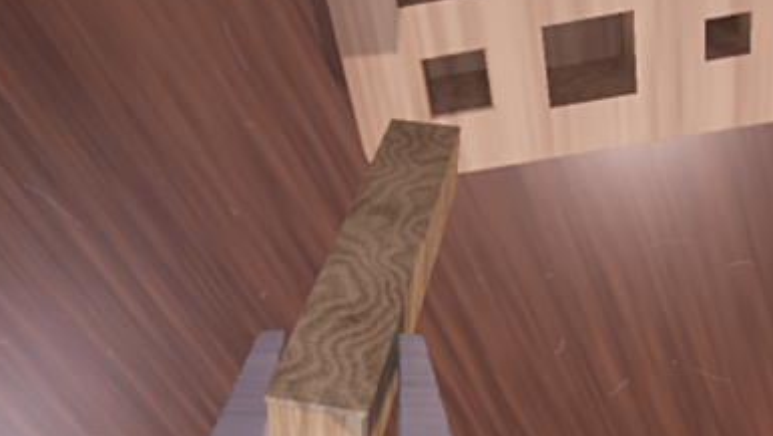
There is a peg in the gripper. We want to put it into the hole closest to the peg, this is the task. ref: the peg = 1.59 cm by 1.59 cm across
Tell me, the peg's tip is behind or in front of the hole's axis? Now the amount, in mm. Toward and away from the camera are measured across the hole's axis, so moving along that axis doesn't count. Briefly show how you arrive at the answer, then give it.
Tip at (424, 152), hole at (457, 84)
Gap along the axis ≈ 32.1 mm
Pushed straight in, it lands at (422, 90)
Its miss has a component of 3.4 px away from the viewer
Scale that way ≈ 3.59 px/mm
Offset = 3.4 / 3.59 = 0.9 mm
=> 0.9 mm behind
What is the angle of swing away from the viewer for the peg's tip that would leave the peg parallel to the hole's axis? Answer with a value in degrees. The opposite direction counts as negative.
-2
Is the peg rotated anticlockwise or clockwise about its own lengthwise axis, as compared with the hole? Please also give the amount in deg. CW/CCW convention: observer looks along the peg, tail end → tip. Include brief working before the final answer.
Across its tip, its midline runs from (394, 148) to (455, 155)
Matched to the hole, that would run from (395, 154) to (454, 149)
So it's rolled about 13° clockwise
=> 13 degrees clockwise
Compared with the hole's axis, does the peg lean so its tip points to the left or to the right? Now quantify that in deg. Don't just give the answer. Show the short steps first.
Tip at (424, 152)
50 mm back along its center line: (379, 273)
If it were straight, that would be at (429, 282)
The difference has a component of 48.8 px to the left
At about 5.27 px/mm, that's 48.8 / 5.27 = 9.3 mm
Its tail end leans asin(9.3 / 50) = 11° that way, so its tip points to the right
=> 11 degrees right
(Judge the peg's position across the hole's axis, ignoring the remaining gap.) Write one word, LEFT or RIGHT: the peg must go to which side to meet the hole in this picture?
RIGHT
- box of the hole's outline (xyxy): [421, 49, 493, 117]
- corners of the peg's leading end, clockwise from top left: (395, 120), (457, 127), (453, 182), (394, 175)
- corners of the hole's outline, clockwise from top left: (421, 60), (484, 49), (493, 107), (431, 117)
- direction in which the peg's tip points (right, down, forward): [0.20, -0.58, 0.79]
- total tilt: 11 degrees
